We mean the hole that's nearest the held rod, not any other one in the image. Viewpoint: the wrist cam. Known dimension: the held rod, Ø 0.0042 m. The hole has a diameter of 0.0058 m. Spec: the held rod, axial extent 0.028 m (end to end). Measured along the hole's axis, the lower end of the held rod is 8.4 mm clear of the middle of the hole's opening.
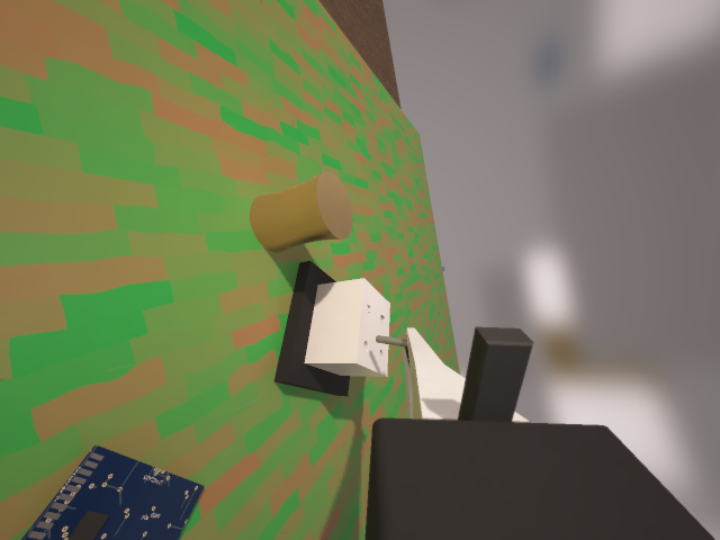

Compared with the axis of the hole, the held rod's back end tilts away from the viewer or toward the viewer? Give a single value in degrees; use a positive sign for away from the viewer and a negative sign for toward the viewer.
-1
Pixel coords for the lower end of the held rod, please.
(376, 338)
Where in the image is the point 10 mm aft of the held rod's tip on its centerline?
(393, 341)
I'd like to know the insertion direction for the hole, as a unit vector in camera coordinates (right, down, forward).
[-0.89, 0.14, 0.44]
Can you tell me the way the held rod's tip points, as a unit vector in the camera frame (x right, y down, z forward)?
[-0.87, -0.02, 0.49]
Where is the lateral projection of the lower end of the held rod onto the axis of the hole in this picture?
(379, 345)
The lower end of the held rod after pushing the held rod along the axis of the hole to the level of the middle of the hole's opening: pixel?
(363, 339)
